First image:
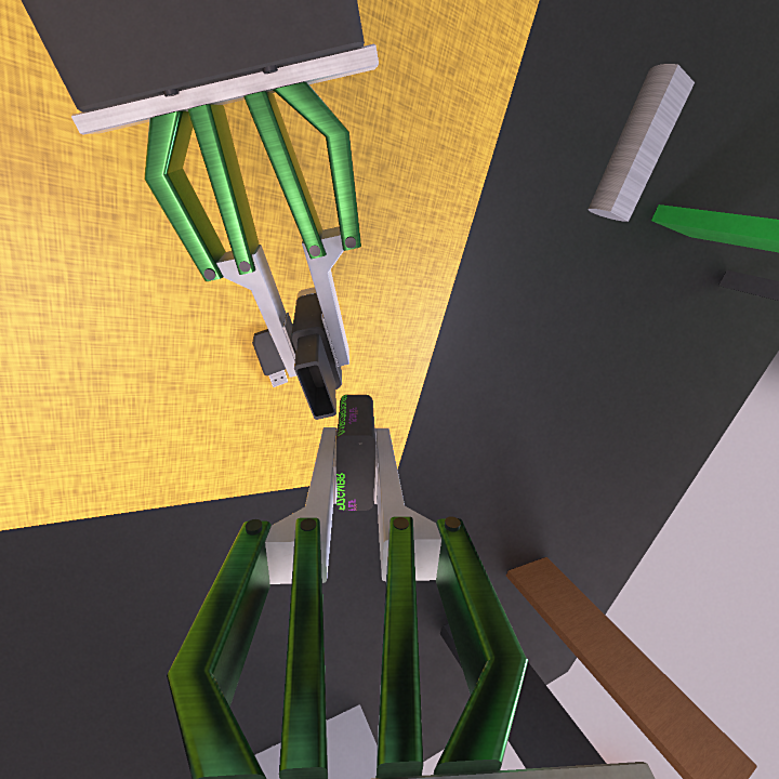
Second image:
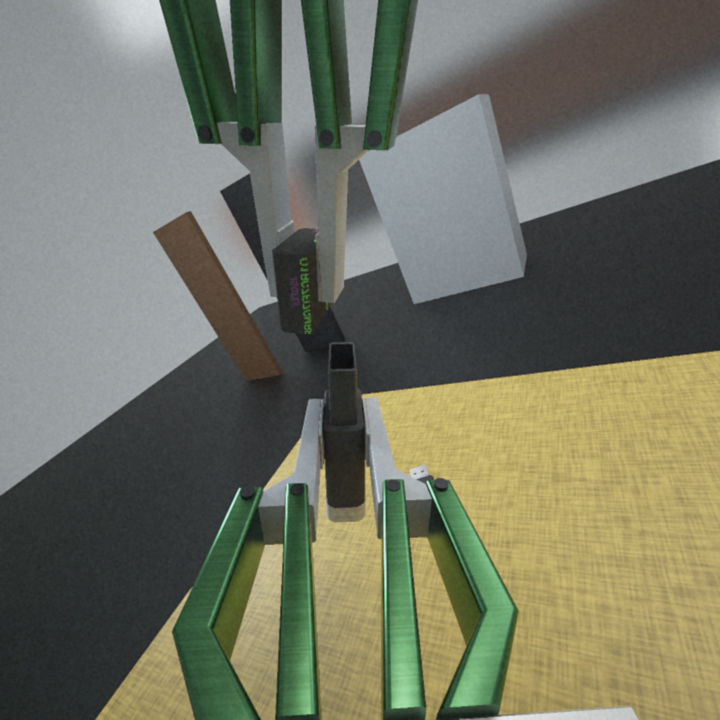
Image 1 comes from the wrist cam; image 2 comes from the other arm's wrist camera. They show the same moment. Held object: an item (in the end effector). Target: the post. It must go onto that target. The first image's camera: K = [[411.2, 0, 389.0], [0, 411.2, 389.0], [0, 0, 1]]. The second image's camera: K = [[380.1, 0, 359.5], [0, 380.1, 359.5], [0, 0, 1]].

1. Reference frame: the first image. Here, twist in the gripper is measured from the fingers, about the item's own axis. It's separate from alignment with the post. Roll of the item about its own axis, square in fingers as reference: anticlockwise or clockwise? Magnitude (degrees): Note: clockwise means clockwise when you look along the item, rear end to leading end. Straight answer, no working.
0.0 deg
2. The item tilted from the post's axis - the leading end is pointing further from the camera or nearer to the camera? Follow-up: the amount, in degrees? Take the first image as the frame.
10.3 deg further
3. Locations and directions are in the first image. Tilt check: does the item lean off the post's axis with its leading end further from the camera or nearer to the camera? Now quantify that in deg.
10.3 deg further
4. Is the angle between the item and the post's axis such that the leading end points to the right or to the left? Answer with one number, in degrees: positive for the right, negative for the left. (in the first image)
3.4
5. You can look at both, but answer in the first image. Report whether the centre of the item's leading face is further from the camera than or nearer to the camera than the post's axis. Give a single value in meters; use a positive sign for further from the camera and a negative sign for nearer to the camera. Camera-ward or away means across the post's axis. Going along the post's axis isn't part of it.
0.0106
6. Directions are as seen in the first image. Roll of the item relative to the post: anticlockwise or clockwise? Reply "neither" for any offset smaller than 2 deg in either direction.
clockwise
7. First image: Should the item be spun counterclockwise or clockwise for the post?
Counterclockwise
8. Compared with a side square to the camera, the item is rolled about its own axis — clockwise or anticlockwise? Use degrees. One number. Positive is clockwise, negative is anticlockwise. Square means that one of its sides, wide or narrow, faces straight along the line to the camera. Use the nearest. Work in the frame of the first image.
0.0
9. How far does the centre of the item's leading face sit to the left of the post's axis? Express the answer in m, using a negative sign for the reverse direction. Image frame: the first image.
-0.0173
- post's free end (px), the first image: [316, 392]
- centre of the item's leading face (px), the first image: [356, 429]
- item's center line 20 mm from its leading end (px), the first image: [355, 455]
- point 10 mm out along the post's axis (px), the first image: [315, 406]
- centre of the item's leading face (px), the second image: [308, 314]
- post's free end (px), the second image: [342, 355]
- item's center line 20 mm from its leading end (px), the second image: [305, 270]
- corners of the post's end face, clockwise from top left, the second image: [329, 342], [353, 342], [357, 370], [327, 371]
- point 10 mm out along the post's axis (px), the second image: [341, 332]
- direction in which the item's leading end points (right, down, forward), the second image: [-0.02, 0.83, 0.55]
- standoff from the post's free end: 0.0138 m
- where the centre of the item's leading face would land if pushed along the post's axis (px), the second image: [310, 344]
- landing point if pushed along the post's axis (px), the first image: [354, 409]
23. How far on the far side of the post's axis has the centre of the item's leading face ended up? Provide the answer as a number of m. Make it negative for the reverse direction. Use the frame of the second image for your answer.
0.0151
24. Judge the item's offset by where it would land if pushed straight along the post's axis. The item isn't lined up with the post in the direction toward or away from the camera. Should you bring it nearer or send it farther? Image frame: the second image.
Nearer
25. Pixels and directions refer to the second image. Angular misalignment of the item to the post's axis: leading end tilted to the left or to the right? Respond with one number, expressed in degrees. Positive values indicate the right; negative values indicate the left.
-0.3
